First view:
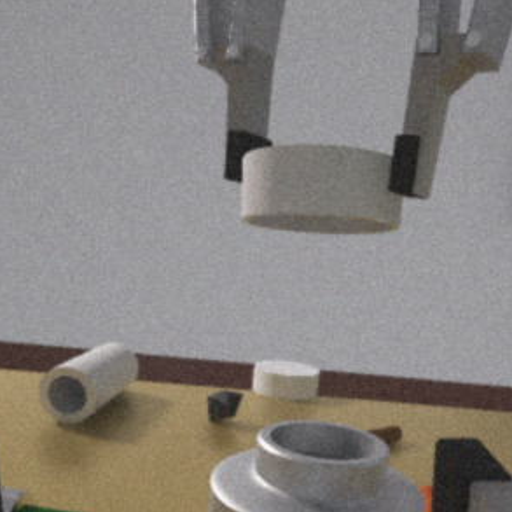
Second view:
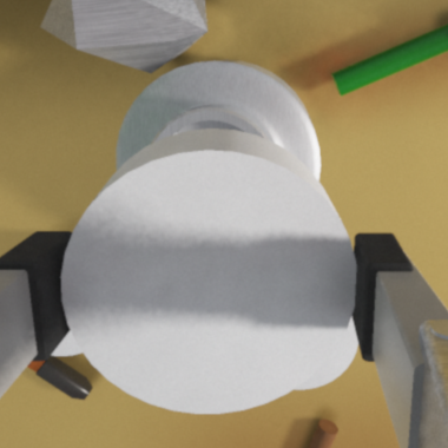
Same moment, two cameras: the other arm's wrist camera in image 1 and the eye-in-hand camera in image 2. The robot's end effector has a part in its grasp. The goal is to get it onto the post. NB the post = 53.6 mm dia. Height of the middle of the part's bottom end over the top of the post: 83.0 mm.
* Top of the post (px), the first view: [324, 439]
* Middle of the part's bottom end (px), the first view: [320, 225]
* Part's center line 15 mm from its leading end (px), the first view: [322, 184]
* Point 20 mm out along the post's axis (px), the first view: [330, 392]
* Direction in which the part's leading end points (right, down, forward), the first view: [-0.05, 0.99, 0.15]
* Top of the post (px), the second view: [212, 176]
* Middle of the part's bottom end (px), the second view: [216, 249]
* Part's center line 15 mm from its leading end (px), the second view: [215, 277]
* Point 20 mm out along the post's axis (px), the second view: [204, 188]
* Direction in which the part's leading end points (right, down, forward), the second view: [-0.11, -0.30, 0.95]
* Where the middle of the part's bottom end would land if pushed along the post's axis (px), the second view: [243, 173]
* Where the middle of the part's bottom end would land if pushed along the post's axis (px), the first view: [296, 432]
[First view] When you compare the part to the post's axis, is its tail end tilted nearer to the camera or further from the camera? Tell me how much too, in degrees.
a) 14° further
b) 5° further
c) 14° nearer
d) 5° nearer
b
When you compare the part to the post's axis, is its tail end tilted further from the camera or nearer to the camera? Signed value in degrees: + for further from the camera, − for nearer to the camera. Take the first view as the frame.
5
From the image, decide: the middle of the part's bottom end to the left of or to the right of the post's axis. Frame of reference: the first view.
Left
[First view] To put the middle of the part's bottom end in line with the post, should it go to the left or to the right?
Right
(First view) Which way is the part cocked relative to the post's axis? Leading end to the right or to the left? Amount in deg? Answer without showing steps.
4° right
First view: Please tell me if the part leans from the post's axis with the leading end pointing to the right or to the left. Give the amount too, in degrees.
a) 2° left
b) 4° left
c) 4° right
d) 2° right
c
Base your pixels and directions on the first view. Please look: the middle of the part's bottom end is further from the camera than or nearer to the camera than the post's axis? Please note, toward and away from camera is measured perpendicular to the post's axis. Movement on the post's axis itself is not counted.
Further
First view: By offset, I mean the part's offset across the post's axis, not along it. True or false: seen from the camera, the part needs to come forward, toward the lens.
True
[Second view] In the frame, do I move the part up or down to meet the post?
down
